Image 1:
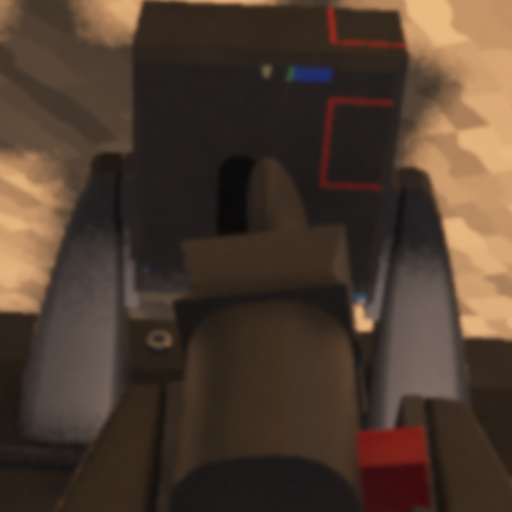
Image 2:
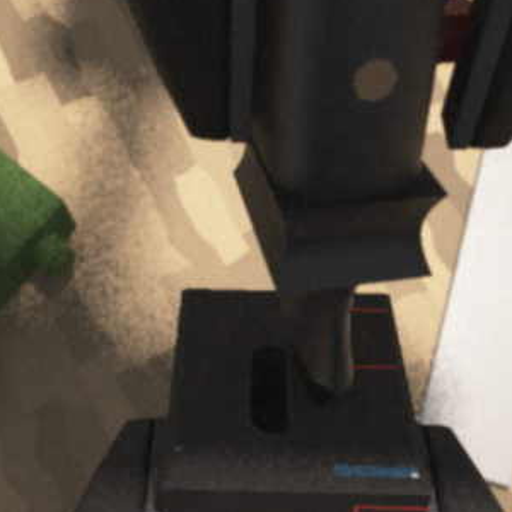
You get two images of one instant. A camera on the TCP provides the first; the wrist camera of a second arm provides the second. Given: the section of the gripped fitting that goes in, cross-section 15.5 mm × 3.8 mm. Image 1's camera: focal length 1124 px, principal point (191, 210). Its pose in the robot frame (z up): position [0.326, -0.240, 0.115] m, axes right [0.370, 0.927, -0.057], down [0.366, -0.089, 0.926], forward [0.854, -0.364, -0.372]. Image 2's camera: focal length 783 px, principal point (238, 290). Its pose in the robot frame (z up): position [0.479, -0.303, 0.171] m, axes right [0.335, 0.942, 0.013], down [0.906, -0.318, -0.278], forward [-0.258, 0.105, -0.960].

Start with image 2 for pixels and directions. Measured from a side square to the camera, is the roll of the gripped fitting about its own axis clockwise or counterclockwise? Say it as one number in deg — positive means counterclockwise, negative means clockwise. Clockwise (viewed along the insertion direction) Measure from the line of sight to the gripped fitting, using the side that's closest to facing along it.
18
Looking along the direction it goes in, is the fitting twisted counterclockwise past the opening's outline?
Yes.
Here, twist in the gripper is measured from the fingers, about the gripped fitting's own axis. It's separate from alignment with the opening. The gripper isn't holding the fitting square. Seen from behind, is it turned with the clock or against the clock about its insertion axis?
It's turned against the clock.
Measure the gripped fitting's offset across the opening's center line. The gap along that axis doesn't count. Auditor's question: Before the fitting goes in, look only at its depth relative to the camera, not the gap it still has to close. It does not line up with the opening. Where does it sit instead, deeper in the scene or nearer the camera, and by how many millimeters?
Deeper in the scene, 2.4 mm
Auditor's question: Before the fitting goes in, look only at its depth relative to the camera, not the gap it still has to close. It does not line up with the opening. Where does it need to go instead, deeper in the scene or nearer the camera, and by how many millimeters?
Nearer the camera, 2.4 mm
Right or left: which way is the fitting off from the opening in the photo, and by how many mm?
Right, 5.8 mm
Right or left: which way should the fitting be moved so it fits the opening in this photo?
left
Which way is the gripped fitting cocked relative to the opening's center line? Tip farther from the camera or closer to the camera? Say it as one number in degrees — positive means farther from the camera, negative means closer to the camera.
-1
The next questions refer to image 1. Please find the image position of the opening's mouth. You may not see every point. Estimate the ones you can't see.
(237, 208)
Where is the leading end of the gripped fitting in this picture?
(281, 201)
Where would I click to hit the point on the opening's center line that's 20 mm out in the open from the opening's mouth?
(233, 297)
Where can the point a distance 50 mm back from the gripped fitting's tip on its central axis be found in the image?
(274, 462)
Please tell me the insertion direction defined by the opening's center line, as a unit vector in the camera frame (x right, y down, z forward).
[0.06, -0.56, 0.83]
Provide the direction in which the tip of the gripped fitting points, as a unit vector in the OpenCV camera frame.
[0.08, -0.54, 0.84]
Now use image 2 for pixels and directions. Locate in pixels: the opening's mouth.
(270, 387)
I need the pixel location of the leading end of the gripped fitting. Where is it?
(310, 377)
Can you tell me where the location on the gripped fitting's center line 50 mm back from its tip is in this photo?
(336, 54)
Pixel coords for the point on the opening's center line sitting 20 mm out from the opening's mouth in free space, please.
(277, 282)
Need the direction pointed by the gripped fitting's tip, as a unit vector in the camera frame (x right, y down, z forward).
[0.00, 0.78, 0.63]
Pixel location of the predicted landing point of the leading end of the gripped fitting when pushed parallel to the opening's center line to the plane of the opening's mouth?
(310, 379)
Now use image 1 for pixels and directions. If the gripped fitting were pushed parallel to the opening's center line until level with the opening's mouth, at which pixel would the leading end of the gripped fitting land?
(281, 200)
